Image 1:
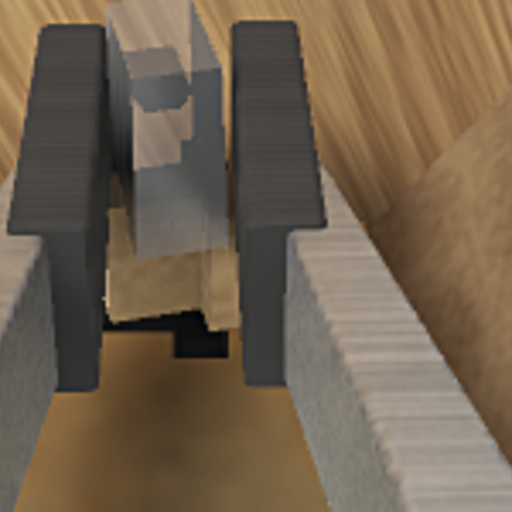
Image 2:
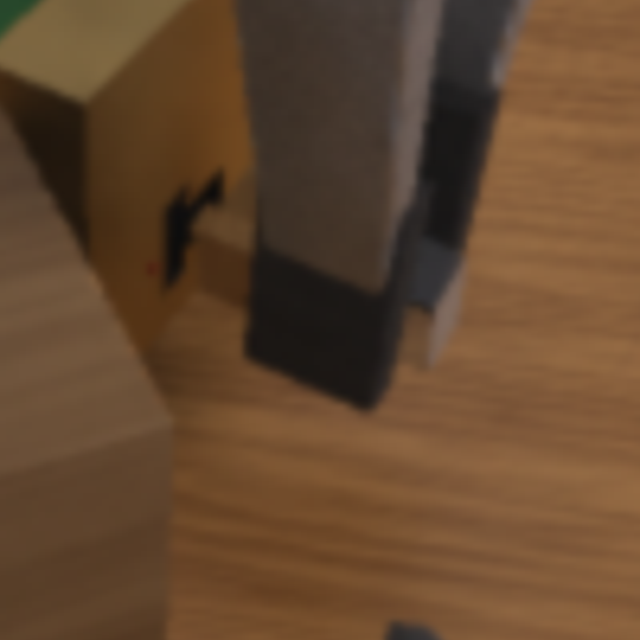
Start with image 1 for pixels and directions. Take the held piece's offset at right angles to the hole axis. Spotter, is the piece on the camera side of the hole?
Yes

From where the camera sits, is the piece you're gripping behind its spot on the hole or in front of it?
In front

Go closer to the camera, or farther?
Farther.

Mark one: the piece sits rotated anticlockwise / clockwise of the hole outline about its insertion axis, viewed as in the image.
anticlockwise

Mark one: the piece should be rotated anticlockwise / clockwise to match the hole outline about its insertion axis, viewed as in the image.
clockwise

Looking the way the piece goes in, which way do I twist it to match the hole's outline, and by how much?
Clockwise, 12°

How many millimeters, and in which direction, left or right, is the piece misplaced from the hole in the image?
1.7 mm, right

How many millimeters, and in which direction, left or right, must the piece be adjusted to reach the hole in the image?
1.7 mm, left

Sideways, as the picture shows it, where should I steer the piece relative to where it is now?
Further left
